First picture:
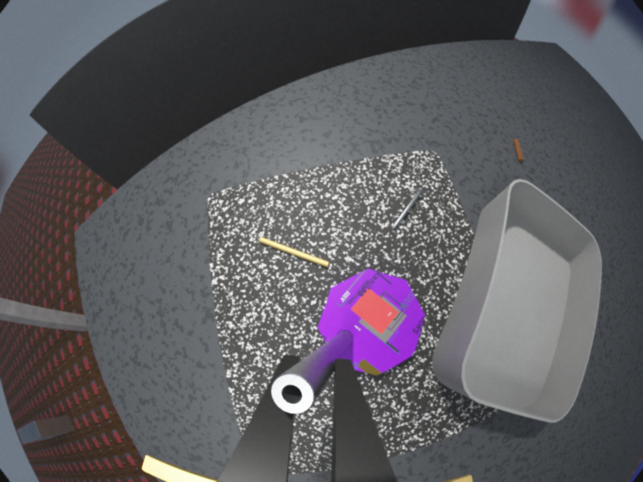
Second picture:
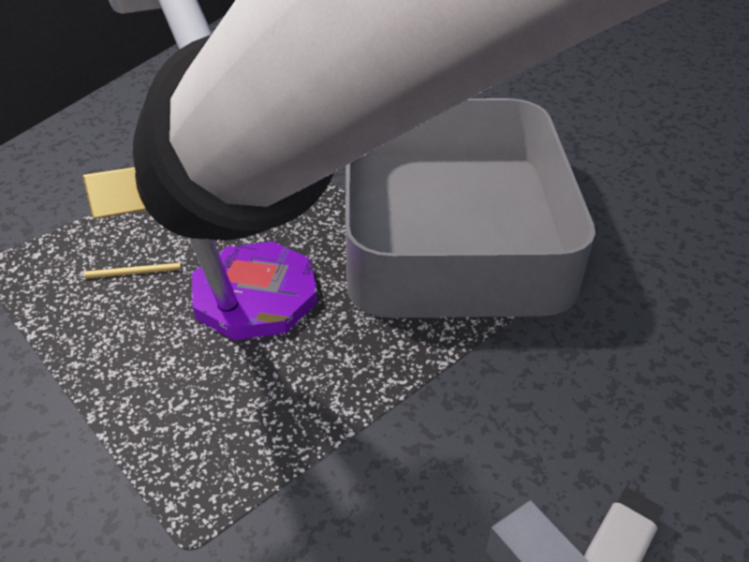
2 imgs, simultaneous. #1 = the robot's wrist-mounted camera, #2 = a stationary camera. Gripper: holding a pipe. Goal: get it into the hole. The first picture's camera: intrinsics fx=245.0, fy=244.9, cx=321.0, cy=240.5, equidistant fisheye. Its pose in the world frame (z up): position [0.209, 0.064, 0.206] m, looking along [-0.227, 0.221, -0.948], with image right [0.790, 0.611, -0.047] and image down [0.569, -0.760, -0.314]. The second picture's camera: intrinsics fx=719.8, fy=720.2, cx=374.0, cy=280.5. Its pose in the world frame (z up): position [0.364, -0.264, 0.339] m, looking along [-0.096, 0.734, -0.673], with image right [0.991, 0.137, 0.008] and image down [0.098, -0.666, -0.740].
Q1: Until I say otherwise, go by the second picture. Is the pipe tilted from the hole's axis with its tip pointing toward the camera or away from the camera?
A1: away

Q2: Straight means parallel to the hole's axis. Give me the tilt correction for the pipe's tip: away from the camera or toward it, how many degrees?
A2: Toward the camera, 5°

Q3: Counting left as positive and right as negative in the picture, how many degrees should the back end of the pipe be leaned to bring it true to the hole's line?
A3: -8°

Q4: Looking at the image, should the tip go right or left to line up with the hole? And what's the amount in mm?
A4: 0 mm
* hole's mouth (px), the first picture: [344, 338]
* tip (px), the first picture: [344, 338]
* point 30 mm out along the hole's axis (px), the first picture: [346, 342]
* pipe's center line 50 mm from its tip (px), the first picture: [334, 350]
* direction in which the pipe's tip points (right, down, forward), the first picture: [0.21, 0.26, 0.94]
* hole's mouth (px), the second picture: [228, 304]
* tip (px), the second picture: [227, 301]
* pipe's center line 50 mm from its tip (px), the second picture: [205, 249]
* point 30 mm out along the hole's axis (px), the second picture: [221, 269]
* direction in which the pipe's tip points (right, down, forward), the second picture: [0.11, 0.64, 0.76]
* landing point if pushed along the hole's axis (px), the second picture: [227, 304]
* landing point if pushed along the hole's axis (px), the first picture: [344, 338]
